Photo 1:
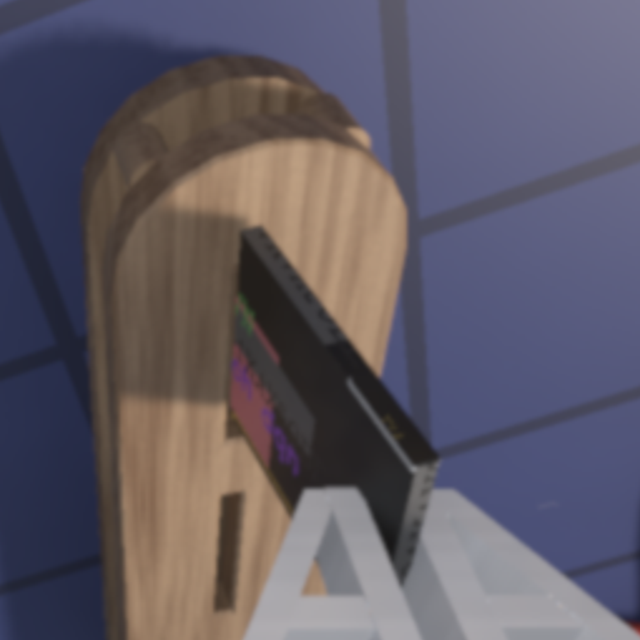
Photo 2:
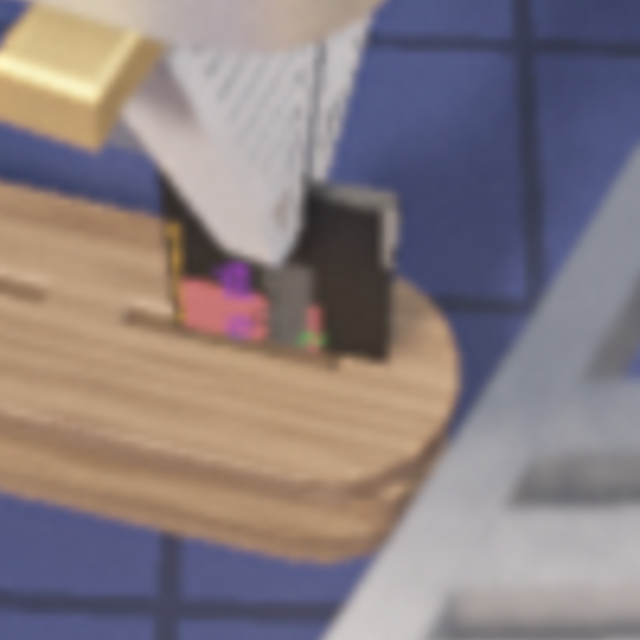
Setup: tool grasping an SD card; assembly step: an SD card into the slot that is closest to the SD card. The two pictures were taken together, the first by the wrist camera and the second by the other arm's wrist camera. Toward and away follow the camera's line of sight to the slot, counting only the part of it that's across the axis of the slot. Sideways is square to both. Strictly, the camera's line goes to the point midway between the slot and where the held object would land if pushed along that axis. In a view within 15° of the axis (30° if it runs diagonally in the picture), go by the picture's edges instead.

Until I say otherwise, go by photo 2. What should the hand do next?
Tilt the SD card's rear end 6° away from the viewer, pivoting on its leading end. Move the SD card 5.5 mm to the left and 0.9 mm away from the viewer. Then push it straight in.

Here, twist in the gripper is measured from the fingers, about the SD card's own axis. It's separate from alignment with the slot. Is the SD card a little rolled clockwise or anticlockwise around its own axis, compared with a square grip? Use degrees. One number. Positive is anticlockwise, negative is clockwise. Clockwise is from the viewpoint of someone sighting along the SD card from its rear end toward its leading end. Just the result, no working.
+8

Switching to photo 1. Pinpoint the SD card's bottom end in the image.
[243, 325]

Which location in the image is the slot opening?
[242, 360]

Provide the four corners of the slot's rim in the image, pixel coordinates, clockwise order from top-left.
[236, 267], [262, 263], [247, 439], [225, 443]

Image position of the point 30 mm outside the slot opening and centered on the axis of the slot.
[345, 585]

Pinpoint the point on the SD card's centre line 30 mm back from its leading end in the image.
[389, 547]

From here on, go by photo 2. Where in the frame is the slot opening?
[231, 334]

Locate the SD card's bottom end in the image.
[281, 337]

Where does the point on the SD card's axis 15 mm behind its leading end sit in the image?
[279, 267]

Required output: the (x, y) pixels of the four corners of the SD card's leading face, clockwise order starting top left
[178, 307], [391, 351], [387, 367], [173, 323]

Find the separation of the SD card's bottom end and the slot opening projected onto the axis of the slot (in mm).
0.9 mm

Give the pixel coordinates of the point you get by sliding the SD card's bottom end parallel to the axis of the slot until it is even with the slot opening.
[281, 342]

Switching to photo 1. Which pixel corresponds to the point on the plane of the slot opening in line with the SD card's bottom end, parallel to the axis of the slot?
[241, 320]

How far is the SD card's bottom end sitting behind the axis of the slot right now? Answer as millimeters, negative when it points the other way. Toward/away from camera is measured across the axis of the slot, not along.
-5.3

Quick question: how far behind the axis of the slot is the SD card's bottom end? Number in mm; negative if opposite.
-5.3
